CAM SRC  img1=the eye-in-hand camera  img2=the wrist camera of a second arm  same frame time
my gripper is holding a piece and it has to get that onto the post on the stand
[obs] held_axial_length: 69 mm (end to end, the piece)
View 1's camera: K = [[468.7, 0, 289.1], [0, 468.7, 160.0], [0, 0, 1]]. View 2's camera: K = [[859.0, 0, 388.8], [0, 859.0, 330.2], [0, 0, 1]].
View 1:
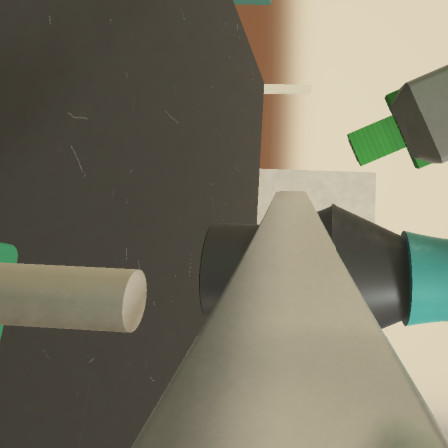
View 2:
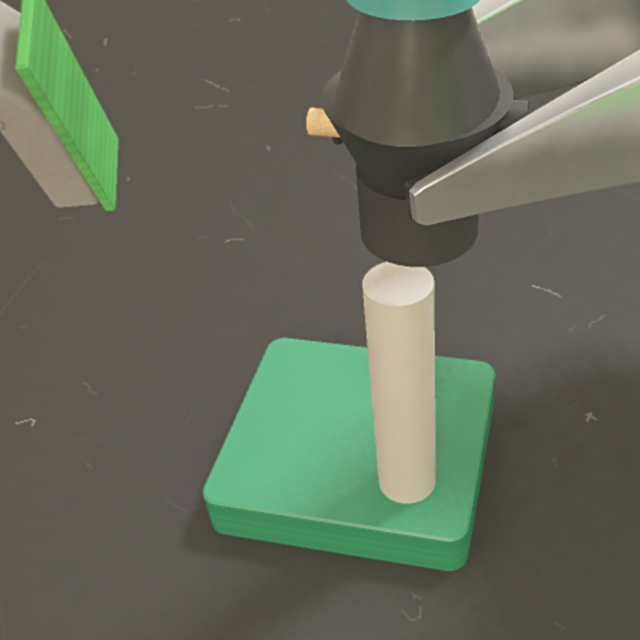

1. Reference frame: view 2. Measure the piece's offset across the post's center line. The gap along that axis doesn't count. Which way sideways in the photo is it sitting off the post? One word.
right
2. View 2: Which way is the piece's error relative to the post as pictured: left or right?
Right
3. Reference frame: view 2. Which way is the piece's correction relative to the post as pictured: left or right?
Left
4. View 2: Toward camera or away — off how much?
9.0 mm toward the camera.
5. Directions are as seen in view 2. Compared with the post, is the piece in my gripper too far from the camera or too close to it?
It's too close to the camera.
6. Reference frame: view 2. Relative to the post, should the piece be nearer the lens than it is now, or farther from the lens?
Farther
